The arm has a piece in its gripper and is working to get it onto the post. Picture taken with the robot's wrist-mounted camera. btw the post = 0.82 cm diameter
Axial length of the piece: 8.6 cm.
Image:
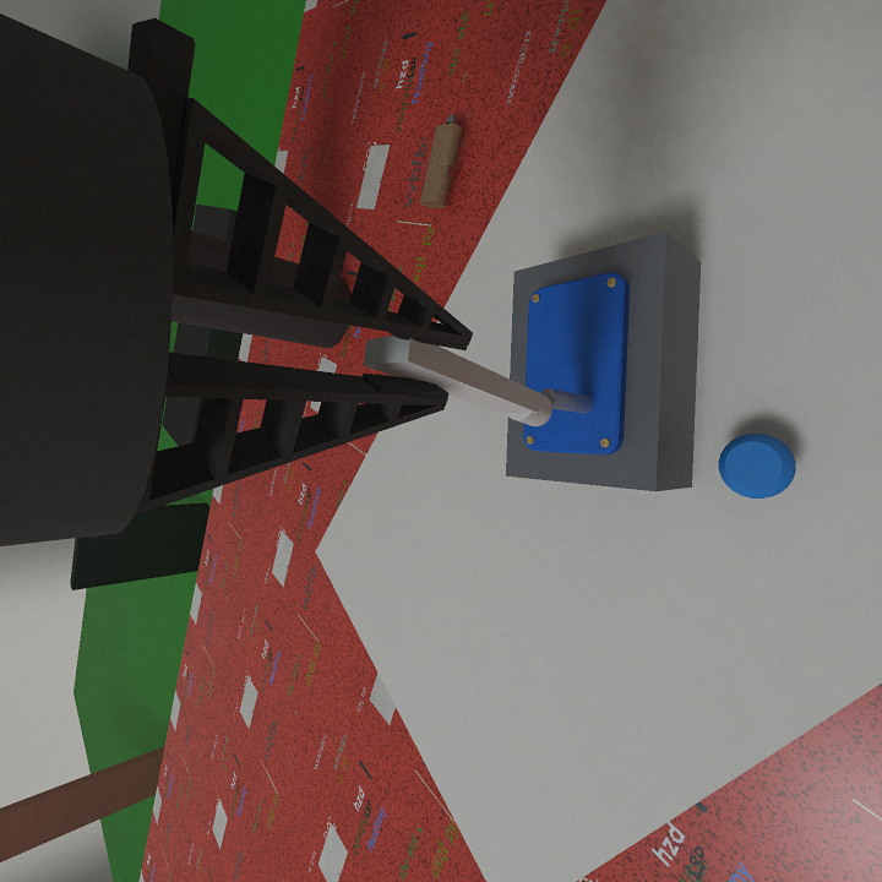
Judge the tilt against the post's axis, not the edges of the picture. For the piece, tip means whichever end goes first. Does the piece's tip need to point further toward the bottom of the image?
No
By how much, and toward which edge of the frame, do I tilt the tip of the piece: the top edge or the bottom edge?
7° toward the top edge
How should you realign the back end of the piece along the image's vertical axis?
Tilt it down
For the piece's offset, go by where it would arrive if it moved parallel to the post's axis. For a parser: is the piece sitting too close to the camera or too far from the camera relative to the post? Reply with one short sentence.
It is too close to the camera.
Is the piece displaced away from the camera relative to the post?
No
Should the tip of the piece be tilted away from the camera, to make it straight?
No
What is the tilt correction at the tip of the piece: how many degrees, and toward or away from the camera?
4° toward the camera
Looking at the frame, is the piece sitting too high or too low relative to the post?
Too low
